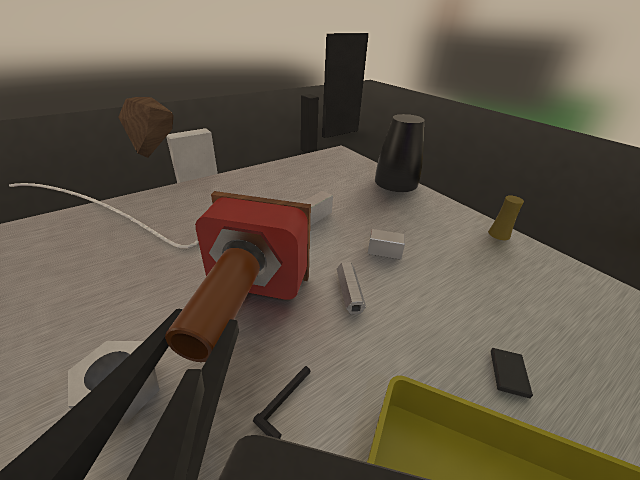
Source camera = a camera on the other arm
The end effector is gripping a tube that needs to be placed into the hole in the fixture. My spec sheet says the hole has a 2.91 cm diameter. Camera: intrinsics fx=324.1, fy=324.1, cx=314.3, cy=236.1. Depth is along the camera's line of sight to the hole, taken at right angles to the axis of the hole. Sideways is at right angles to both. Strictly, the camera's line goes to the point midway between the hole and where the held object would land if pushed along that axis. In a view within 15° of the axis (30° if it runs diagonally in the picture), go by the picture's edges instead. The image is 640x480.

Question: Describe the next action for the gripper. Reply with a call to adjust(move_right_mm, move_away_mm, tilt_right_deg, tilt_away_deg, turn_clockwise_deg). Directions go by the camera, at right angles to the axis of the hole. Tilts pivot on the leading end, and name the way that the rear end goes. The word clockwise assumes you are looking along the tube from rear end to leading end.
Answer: adjust(0.5, 0.0, 0, 0, 0)
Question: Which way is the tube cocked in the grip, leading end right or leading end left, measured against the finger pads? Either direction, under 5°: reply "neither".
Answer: neither
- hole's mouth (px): (244, 259)
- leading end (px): (240, 264)
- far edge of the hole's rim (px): (236, 271)
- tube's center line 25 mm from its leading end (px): (224, 289)
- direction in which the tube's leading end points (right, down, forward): [0.21, -0.57, 0.80]
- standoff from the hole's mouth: 0.58 cm
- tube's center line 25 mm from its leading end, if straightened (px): (224, 289)
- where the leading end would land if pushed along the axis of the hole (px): (243, 258)
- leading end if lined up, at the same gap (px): (241, 264)
